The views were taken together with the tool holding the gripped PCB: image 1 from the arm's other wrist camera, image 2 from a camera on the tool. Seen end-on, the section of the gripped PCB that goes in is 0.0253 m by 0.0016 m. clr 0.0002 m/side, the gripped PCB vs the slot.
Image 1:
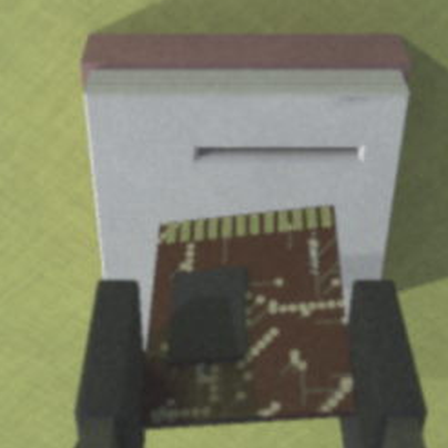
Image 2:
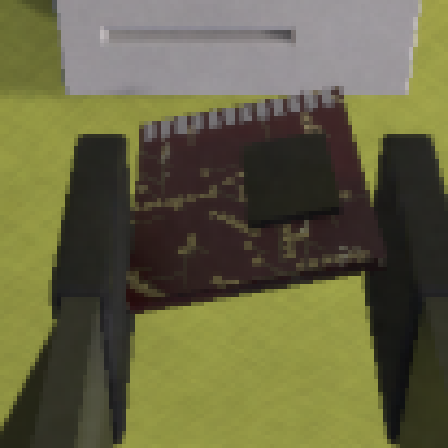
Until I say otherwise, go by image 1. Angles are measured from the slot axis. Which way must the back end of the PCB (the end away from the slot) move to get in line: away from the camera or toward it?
Toward it

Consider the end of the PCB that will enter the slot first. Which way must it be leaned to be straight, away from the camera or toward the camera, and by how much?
Away from the camera, 10°

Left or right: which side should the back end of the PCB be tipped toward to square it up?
Right

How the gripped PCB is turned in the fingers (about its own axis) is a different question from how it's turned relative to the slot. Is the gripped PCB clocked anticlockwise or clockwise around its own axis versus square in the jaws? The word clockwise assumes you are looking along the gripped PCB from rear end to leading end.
Anticlockwise

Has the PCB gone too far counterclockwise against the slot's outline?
Yes

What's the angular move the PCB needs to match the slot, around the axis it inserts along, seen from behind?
11 degrees clockwise
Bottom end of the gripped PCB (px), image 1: [246, 216]
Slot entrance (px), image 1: [279, 154]
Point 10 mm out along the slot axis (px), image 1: [283, 193]
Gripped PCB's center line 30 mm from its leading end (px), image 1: [244, 416]
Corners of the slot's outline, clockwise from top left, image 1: [198, 149], [360, 149], [359, 159], [198, 159]
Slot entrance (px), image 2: [198, 37]
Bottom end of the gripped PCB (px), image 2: [241, 109]
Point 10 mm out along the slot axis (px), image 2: [196, 86]
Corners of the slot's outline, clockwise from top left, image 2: [104, 32], [291, 32], [291, 43], [105, 43]
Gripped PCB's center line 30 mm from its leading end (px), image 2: [256, 283]
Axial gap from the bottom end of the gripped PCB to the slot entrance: 14.8 mm
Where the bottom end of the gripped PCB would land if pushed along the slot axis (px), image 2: [239, 35]
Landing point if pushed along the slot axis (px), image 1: [243, 156]

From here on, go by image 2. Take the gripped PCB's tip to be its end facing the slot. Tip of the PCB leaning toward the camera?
No
